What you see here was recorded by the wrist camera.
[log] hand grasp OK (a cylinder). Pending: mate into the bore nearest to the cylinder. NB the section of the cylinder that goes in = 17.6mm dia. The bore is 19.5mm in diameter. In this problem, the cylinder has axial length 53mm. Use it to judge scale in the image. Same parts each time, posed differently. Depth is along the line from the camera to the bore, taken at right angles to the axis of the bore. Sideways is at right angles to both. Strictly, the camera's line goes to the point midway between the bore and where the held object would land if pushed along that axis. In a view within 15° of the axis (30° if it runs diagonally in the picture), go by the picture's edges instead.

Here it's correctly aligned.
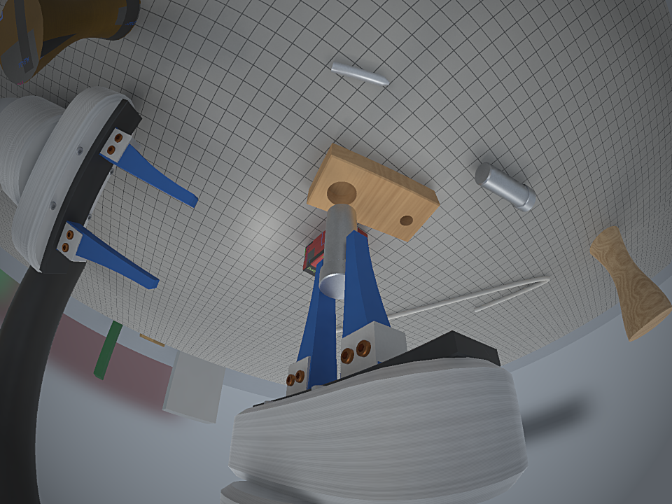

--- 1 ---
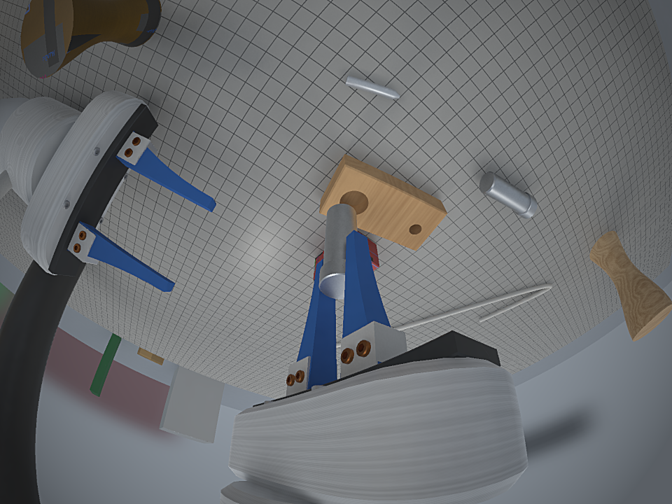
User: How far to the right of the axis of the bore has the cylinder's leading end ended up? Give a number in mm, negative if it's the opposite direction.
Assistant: -8
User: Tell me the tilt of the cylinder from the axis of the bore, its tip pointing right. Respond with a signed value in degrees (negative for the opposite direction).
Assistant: 1
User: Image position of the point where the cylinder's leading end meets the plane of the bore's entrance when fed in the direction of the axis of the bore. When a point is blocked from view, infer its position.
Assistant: [341, 194]
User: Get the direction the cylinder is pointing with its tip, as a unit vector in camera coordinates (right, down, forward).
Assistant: [0.02, -0.73, 0.68]

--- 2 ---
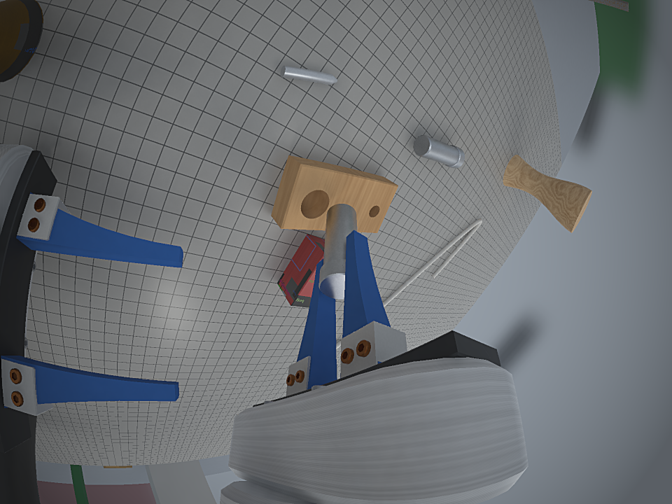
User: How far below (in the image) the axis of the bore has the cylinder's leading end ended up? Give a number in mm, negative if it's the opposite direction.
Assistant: -6
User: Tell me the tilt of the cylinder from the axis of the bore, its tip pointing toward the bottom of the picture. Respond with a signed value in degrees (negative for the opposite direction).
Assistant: -29
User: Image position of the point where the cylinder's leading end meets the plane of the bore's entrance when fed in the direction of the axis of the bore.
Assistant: [329, 204]
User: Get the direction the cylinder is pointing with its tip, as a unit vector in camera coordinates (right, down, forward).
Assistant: [0.02, -0.73, 0.68]

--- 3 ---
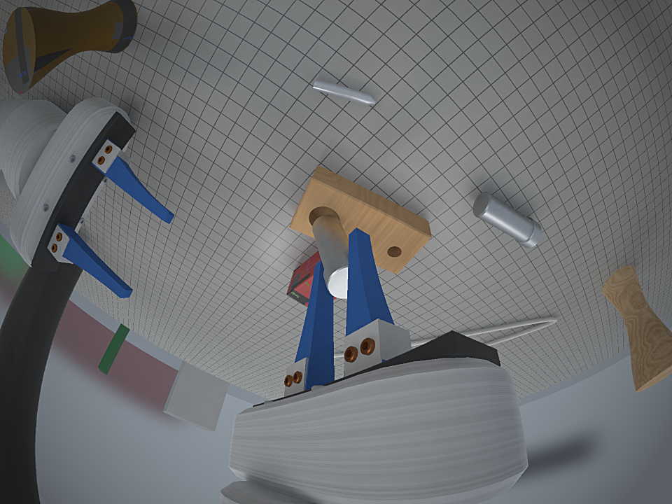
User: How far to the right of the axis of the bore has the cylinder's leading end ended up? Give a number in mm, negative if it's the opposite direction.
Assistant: 2
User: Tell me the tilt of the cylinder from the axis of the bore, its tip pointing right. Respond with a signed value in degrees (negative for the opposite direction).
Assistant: -18
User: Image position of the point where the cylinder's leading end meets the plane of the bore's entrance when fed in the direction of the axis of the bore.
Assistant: [327, 222]
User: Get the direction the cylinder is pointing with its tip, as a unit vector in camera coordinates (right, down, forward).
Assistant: [-0.22, -0.56, 0.80]

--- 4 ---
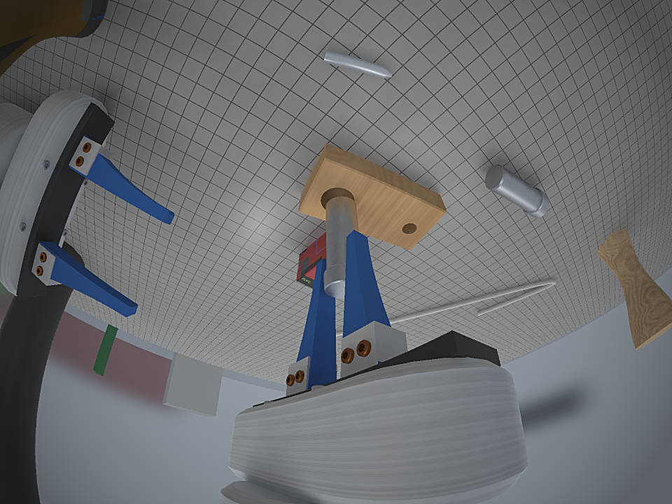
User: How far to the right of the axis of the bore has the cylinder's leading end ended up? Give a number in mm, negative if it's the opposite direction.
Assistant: 2
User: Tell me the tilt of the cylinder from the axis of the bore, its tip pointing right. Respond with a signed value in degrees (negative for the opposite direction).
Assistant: -2
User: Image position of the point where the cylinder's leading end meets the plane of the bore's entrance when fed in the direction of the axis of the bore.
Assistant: [340, 203]
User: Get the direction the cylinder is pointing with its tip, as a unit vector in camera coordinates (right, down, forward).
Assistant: [-0.03, -0.84, 0.54]

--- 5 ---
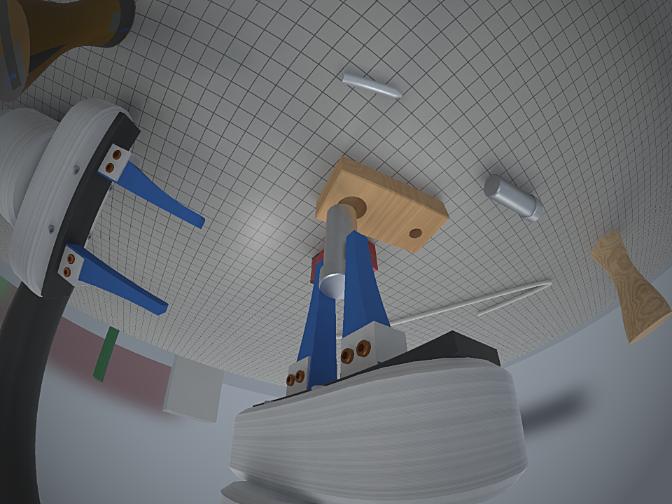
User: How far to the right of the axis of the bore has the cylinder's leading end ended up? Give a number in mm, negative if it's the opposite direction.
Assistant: -6
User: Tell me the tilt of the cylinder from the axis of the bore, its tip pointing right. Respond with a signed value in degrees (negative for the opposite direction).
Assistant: 1
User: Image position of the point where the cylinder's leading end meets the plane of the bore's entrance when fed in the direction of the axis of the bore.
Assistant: [341, 202]
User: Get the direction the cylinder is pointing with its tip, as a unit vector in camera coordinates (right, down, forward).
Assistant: [0.02, -0.73, 0.68]

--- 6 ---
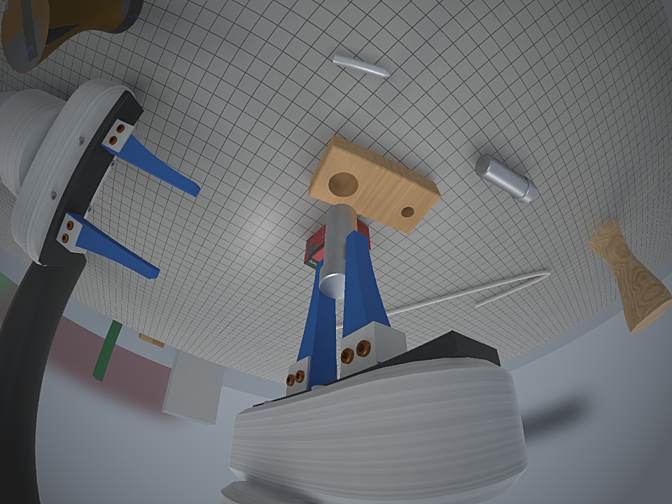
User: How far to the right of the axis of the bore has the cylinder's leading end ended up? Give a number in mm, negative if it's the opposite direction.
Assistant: -1
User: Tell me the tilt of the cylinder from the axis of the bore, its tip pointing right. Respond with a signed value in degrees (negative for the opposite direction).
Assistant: 0
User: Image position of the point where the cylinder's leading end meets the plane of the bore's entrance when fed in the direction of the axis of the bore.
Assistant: [341, 190]
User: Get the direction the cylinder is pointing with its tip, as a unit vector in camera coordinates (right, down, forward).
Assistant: [0.02, -0.73, 0.68]
